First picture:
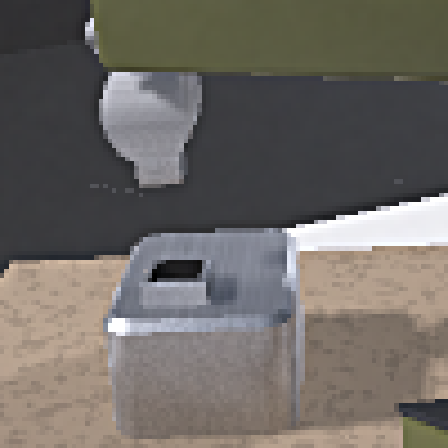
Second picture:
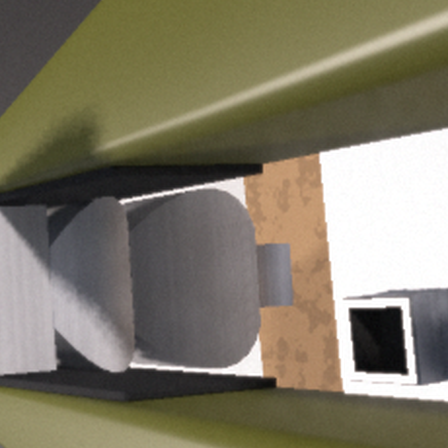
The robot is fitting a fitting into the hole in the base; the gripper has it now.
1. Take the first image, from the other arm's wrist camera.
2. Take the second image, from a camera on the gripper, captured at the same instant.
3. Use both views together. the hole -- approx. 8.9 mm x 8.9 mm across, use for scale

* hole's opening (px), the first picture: x=177, y=270
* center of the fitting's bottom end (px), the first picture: x=163, y=179
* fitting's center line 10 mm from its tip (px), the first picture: x=156, y=126
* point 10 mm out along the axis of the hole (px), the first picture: x=171, y=218
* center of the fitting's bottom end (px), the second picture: x=271, y=275
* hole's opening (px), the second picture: x=377, y=340
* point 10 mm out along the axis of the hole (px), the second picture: x=318, y=348
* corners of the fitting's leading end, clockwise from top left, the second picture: x=249, y=246, x=290, y=242, x=294, y=305, x=252, y=305
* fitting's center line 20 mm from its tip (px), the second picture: x=137, y=282
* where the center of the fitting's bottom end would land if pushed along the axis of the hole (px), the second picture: x=354, y=266
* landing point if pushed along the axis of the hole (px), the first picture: x=170, y=249

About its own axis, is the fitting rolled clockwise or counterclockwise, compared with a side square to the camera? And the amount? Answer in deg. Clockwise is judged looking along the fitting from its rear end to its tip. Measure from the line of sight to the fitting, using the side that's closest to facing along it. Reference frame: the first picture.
Unclear from this view: somewhere between 31° clockwise and 18° counterclockwise. A closer look or another angle would help.

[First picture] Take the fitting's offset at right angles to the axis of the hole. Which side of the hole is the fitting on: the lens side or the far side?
the far side

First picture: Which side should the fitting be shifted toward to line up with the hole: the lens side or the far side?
the lens side

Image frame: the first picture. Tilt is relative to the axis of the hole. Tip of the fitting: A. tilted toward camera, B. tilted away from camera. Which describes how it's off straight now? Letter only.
A

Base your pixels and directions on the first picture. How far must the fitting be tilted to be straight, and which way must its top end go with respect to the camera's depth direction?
3 degrees, top end toward the camera

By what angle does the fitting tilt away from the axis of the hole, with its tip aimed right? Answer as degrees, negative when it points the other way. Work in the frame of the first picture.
2

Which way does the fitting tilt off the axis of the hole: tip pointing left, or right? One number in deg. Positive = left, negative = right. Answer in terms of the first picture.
-2

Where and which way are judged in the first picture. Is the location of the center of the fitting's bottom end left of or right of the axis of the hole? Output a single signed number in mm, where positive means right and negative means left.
-0.9
